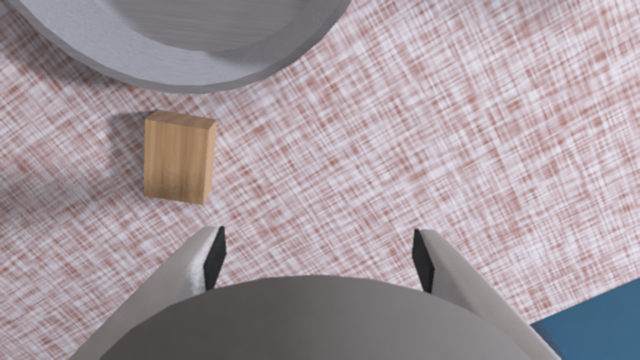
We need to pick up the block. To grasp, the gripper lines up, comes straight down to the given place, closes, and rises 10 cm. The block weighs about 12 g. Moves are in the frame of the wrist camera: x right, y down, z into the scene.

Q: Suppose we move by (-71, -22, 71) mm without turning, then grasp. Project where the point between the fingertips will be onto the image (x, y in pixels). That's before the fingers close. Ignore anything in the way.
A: (174, 175)

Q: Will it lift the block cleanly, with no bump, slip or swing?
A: Yes.

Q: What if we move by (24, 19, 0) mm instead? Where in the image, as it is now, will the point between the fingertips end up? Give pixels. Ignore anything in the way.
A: (391, 300)

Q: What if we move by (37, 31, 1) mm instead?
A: (430, 335)
